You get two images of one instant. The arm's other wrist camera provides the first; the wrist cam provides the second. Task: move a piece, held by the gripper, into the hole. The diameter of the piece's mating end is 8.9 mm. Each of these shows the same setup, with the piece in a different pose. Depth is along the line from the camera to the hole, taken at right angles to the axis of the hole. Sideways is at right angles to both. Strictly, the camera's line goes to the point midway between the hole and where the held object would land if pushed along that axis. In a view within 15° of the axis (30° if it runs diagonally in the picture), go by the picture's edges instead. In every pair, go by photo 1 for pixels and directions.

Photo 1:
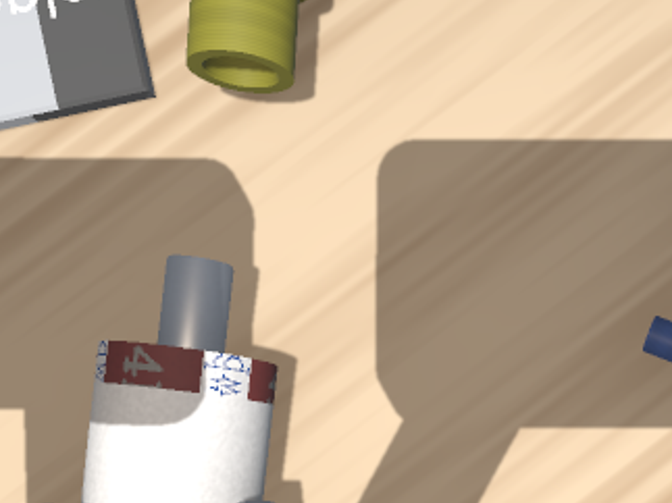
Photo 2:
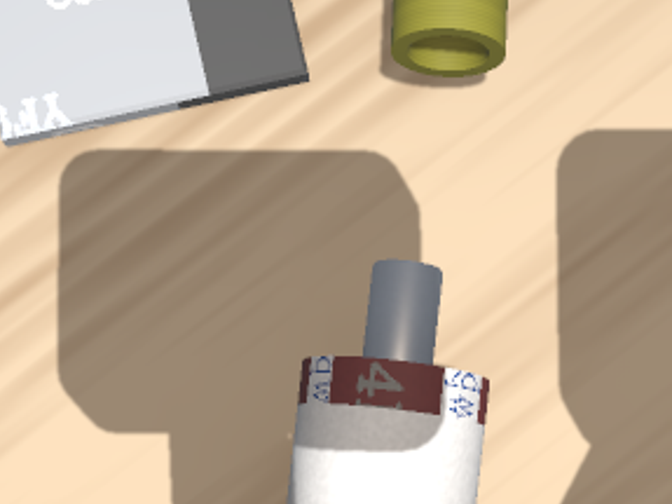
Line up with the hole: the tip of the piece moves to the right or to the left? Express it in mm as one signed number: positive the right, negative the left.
3.6
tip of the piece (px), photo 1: (200, 261)
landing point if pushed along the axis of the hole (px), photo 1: (213, 71)

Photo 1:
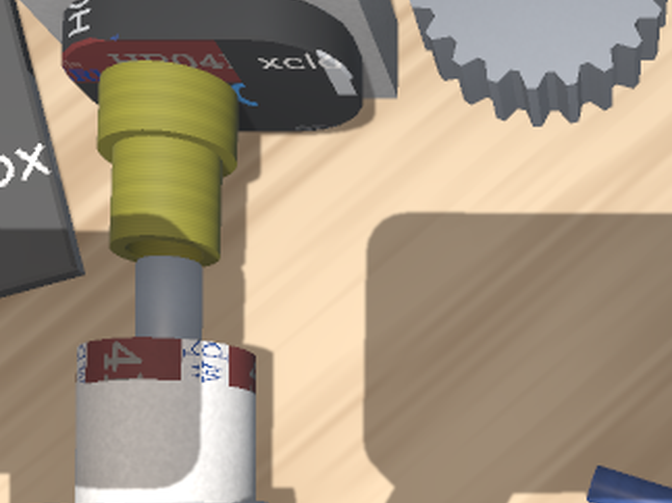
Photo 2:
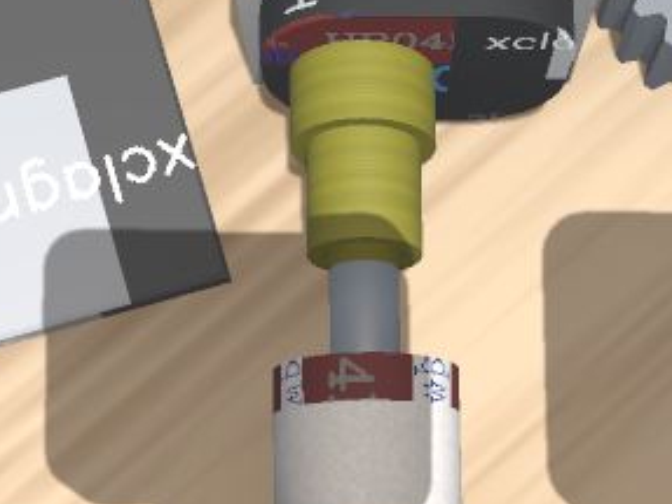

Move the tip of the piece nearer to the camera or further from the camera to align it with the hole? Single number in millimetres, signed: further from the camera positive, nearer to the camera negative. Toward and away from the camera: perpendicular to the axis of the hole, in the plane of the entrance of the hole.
-1.9

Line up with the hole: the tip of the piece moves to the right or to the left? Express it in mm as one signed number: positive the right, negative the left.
-0.6
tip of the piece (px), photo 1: (169, 263)
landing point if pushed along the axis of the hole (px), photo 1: (169, 257)

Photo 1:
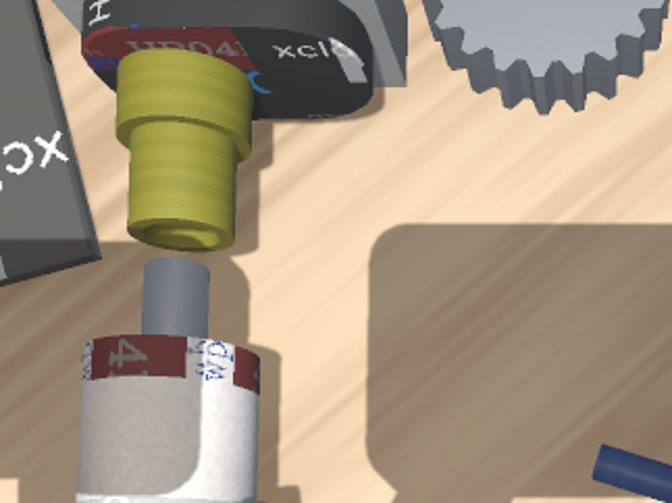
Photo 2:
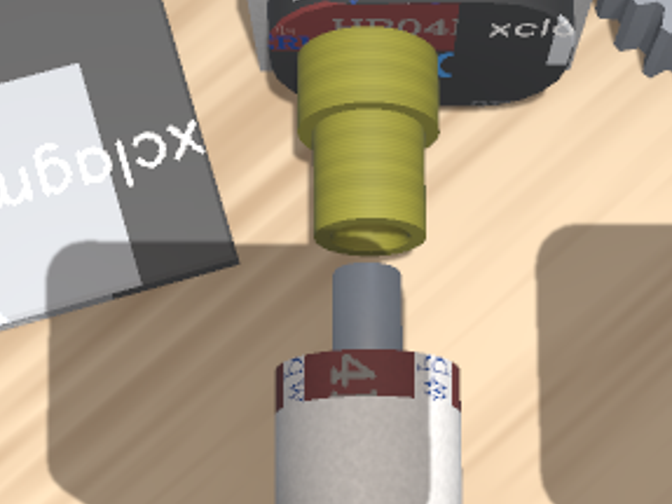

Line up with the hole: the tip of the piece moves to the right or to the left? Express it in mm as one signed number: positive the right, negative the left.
0.5
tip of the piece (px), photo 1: (177, 266)
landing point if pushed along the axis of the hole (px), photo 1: (178, 235)

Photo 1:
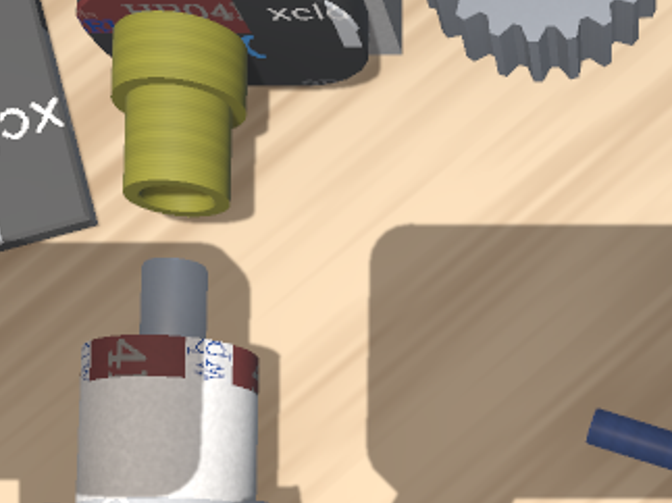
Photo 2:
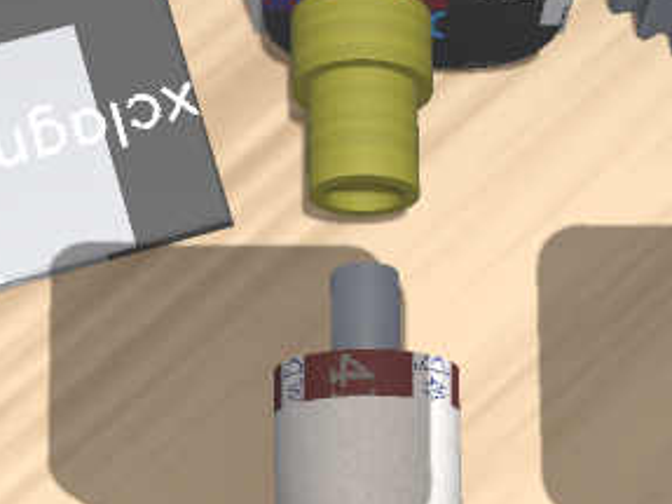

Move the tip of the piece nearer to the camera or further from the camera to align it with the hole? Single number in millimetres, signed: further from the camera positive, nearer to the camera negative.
0.0

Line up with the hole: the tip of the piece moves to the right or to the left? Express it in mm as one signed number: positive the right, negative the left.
0.0
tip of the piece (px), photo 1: (175, 266)
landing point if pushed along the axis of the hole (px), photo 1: (177, 199)
